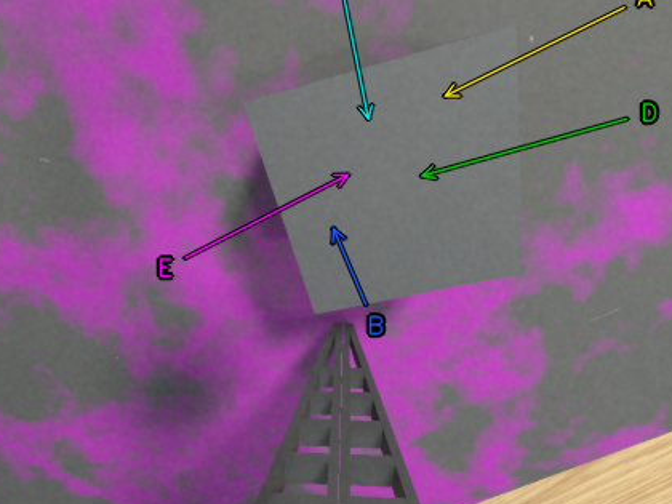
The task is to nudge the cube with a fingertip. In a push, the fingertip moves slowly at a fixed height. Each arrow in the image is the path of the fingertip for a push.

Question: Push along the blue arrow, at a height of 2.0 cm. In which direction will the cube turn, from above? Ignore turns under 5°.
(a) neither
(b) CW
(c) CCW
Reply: b
